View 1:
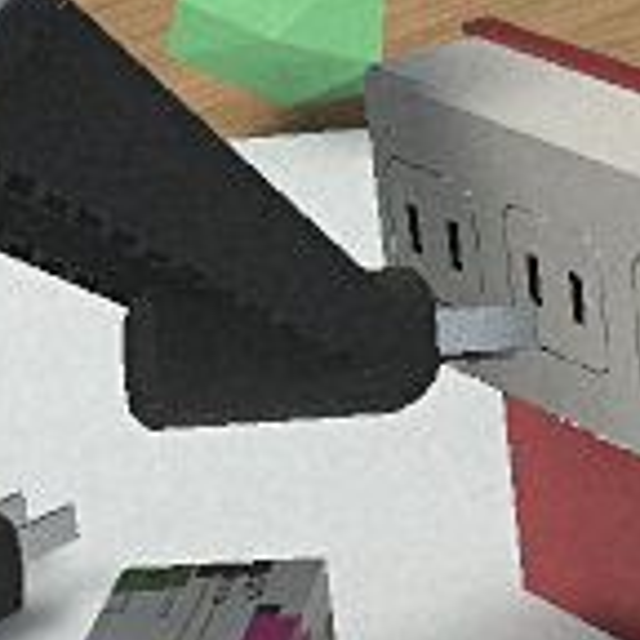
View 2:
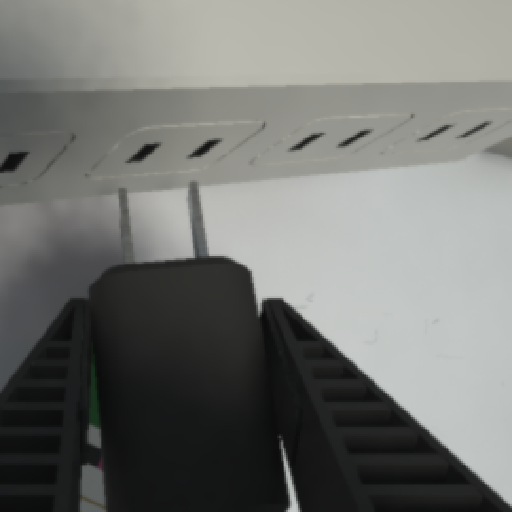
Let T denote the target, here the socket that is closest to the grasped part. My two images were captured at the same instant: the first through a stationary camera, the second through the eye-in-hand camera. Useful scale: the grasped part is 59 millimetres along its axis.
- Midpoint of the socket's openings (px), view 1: (555, 289)
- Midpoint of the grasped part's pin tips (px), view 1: (523, 332)
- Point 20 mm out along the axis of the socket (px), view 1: (442, 322)
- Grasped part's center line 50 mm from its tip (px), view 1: (202, 353)
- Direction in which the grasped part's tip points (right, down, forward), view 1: [0.94, -0.02, 0.35]
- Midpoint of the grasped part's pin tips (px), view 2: (157, 192)
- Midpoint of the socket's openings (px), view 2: (174, 151)
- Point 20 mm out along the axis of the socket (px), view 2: (203, 258)
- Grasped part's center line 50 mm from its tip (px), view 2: (191, 471)
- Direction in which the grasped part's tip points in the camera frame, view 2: [-0.09, -0.92, 0.38]
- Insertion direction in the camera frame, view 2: [-0.24, -0.96, 0.16]
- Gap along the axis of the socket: 5 mm
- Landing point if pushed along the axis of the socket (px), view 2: (149, 164)
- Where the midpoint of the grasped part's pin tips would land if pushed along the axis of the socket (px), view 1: (553, 323)
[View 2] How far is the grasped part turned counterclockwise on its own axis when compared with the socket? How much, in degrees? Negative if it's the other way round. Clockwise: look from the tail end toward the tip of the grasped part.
24.7
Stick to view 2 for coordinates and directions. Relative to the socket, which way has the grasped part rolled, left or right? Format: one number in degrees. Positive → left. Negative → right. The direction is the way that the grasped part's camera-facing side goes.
24.7
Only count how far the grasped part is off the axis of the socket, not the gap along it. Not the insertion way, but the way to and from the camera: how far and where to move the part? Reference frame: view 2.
4 mm closer to the camera
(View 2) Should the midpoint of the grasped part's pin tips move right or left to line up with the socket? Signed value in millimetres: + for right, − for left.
5
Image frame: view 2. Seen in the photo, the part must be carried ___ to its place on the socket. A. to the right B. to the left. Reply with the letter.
A
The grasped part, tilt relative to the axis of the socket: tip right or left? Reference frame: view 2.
Right
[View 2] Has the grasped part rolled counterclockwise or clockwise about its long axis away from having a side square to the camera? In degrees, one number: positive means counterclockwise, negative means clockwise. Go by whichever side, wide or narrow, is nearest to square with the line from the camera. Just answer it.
-5.1
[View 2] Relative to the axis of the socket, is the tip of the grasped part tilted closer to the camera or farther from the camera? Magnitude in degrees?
Farther, 14.2 deg
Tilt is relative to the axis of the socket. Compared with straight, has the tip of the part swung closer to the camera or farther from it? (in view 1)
closer
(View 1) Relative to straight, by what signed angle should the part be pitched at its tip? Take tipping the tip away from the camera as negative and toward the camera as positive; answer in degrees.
-9.4°
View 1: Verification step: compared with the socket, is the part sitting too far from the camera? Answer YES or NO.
YES
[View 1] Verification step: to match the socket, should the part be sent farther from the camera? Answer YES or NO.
NO
